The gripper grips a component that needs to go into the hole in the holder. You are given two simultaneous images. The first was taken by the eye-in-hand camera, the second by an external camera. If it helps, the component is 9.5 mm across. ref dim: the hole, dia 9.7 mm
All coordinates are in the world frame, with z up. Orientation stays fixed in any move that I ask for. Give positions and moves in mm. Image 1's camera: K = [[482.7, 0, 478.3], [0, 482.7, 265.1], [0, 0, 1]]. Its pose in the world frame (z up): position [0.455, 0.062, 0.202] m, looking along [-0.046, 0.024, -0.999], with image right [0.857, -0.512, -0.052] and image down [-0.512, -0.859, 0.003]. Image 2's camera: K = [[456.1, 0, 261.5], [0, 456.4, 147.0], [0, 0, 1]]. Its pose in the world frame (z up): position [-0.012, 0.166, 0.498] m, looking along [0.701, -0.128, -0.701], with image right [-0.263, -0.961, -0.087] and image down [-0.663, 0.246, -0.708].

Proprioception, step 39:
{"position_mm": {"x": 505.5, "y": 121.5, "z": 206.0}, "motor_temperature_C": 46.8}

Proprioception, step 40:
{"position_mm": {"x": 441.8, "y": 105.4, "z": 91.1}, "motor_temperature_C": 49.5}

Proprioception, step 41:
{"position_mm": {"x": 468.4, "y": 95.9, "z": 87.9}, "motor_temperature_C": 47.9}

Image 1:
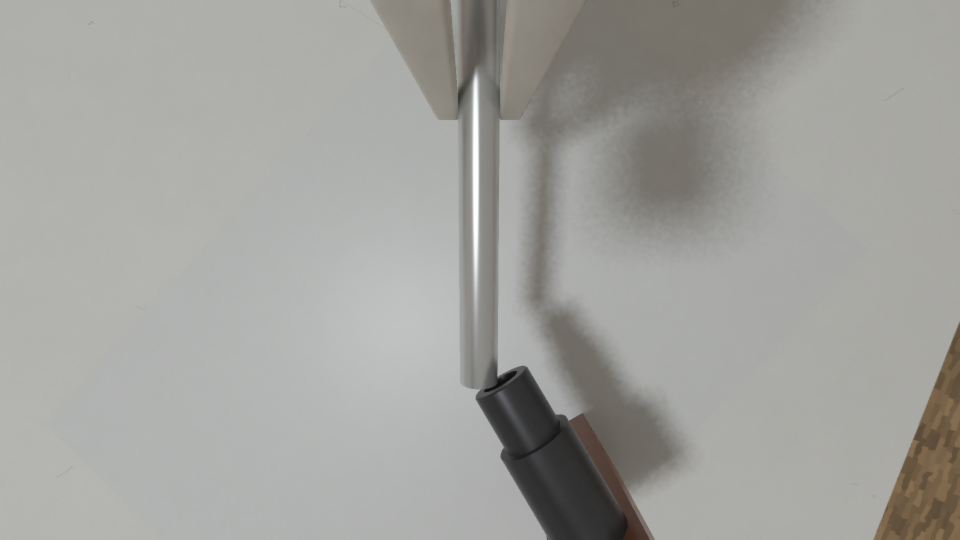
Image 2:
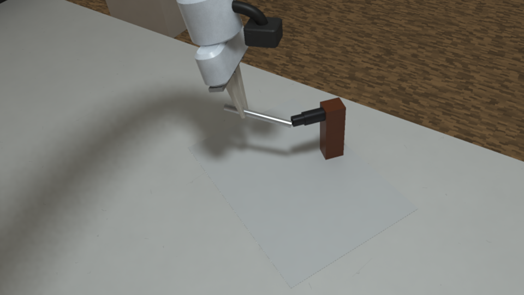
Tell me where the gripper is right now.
{"x": 468.4, "y": 95.9, "z": 87.9}
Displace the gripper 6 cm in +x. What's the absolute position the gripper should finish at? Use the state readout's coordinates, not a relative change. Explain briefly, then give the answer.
Now at {"x": 468.4, "y": 95.9, "z": 87.9}
Move by {"x": 60.0, "y": 0.0, "z": 0.0}
x: 468.4 + 60.0 = 528.4
y: 95.9 + 0.0 = 95.9
z: 87.9 + 0.0 = 87.9
=> {"x": 528.4, "y": 95.9, "z": 87.9}
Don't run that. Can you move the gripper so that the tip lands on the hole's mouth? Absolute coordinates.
{"x": 473.2, "y": 93.2, "z": 88.4}
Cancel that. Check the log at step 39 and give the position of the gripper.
{"x": 505.5, "y": 121.5, "z": 206.0}
